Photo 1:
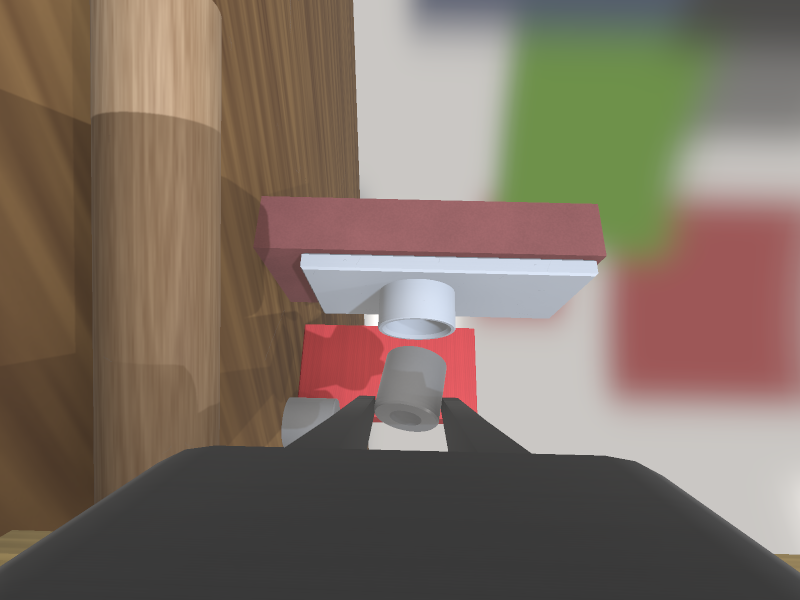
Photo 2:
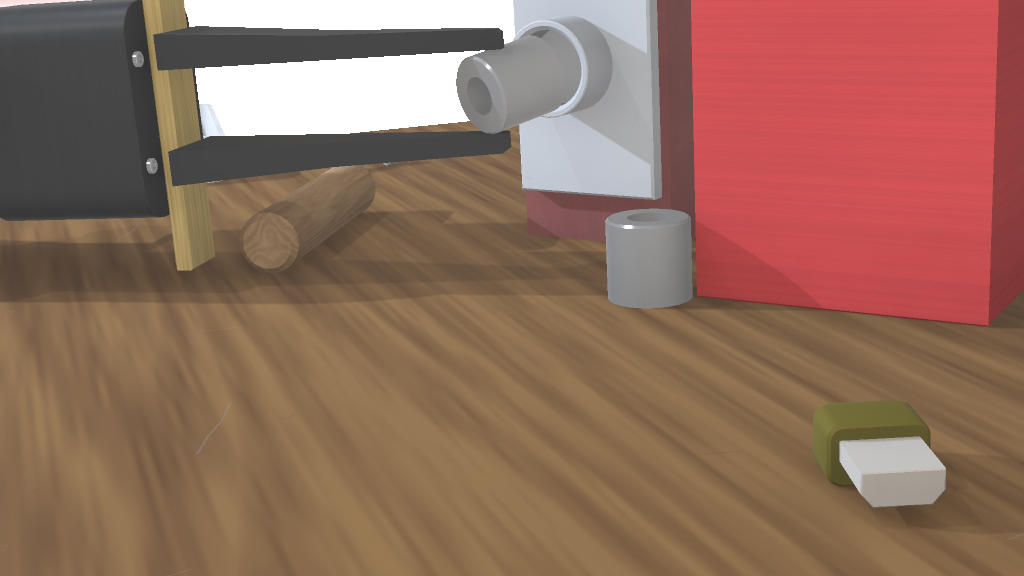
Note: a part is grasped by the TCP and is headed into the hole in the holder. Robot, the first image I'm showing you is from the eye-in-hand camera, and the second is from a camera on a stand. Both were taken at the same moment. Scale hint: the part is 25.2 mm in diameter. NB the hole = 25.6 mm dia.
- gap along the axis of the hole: 12.7 mm
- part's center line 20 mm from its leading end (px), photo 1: (407, 407)
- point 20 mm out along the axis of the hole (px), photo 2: (511, 77)
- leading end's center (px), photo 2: (539, 74)
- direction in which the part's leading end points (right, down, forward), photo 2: [0.77, -0.36, 0.52]
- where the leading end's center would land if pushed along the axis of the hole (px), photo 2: (560, 69)
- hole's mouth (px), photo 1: (416, 329)
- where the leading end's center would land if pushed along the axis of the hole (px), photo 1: (416, 333)
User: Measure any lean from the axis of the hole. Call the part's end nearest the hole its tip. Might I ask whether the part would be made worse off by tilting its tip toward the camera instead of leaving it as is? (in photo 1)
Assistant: No
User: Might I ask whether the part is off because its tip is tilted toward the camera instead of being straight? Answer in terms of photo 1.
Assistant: No
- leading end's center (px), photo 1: (416, 363)
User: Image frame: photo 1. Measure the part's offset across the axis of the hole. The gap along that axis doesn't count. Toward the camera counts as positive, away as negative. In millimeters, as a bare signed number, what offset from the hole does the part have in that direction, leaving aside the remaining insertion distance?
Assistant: -5.7
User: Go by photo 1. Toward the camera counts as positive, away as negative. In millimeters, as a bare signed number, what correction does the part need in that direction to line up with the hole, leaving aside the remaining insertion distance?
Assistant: 5.7
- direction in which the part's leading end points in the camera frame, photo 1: [0.19, -0.76, 0.62]
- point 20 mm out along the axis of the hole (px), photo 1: (416, 378)
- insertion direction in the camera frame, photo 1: [0.02, -0.94, 0.35]
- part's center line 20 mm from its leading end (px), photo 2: (490, 92)
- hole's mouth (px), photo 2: (545, 69)
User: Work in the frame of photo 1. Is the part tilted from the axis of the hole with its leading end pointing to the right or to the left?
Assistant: right
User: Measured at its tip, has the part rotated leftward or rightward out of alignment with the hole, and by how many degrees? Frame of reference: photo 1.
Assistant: Rightward, 9°
